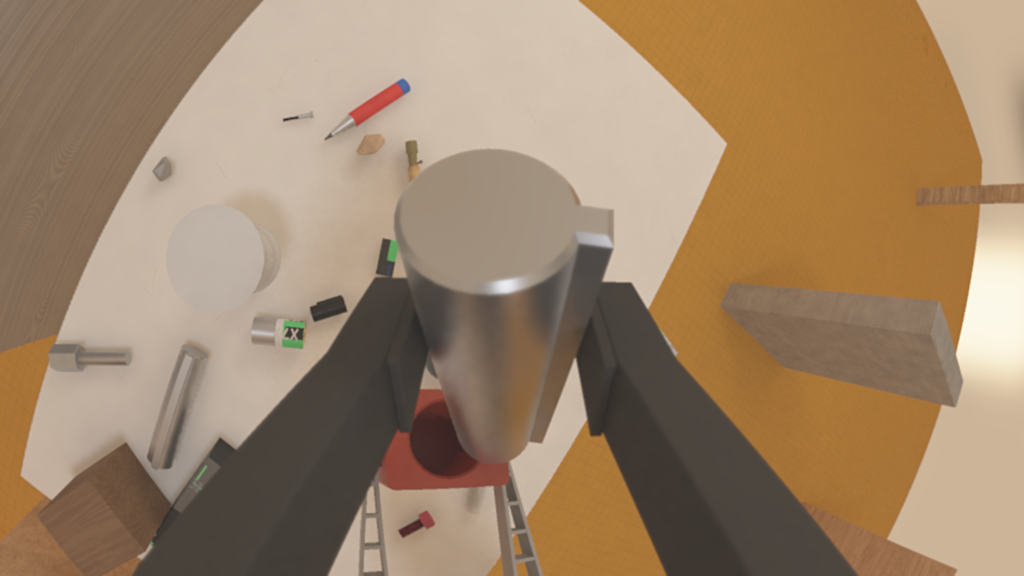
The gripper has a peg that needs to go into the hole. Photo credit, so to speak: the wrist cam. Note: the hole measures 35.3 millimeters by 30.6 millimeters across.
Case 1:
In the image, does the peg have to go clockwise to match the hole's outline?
No.

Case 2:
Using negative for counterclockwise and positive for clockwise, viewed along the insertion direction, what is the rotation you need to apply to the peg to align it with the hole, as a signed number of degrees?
-13°

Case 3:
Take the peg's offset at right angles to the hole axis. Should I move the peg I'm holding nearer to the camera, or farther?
I should move it nearer.

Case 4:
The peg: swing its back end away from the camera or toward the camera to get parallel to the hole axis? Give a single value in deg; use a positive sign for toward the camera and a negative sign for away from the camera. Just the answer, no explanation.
-15

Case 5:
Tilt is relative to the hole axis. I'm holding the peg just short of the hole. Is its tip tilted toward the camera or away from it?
Away from the camera.

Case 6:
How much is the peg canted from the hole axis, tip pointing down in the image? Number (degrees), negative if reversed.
14

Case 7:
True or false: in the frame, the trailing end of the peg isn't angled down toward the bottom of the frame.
True
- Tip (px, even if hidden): [494, 428]
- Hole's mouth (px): [448, 438]
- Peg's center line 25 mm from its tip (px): [493, 410]
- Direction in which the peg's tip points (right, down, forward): [-0.03, 0.53, 0.85]
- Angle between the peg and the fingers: 61°
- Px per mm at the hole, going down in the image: 2.5

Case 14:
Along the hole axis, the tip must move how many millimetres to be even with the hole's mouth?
Unclear from nearly end-on: probably 4 to 23 mm. A look from the side would settle it.
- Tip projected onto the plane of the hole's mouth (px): [489, 430]
